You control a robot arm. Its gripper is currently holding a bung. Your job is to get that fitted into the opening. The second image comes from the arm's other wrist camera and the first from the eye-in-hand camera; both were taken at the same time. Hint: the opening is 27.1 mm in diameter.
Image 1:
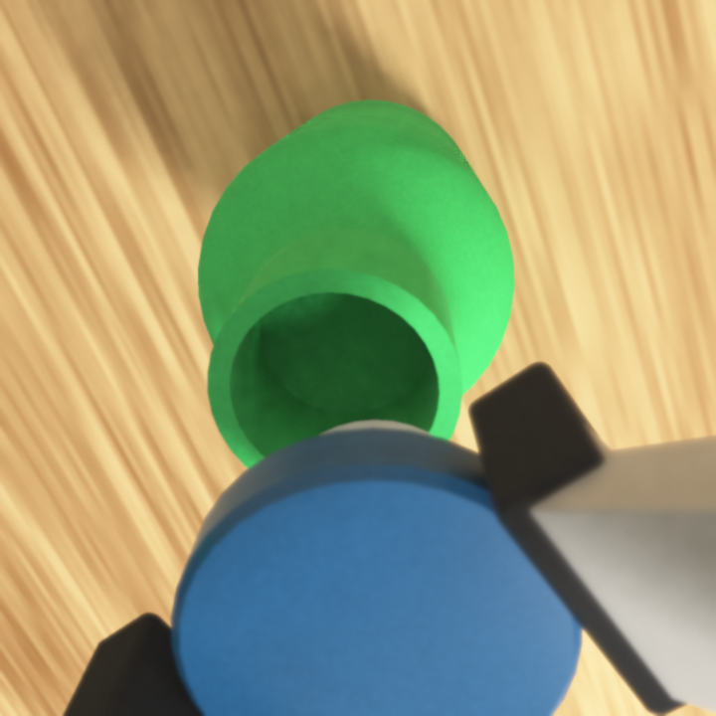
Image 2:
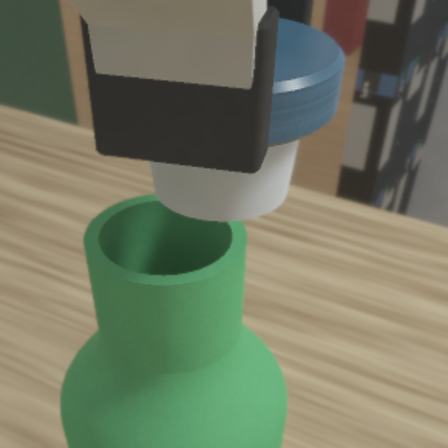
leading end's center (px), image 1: (376, 512)
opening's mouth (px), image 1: (333, 393)
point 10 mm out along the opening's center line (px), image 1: (326, 428)
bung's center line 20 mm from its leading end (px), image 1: (375, 629)
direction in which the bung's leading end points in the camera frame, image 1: [0.02, -0.36, 0.93]
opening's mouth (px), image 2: (165, 235)
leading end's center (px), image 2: (220, 187)
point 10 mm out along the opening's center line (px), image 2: (163, 188)
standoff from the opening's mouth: 0.012 m
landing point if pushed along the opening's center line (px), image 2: (219, 245)
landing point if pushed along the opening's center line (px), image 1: (379, 461)
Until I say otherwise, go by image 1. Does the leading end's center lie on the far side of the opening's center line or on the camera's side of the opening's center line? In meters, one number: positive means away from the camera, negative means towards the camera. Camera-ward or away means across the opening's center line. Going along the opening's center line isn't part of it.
+0.009
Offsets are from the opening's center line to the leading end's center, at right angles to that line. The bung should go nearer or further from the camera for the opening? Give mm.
Nearer, 9 mm.
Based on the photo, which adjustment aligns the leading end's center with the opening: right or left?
left
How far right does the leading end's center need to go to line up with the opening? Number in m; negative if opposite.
-0.007
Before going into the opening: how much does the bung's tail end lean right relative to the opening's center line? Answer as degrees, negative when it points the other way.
+2
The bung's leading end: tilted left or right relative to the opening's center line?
left
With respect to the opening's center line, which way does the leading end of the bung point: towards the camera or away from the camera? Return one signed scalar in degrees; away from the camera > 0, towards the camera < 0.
+1
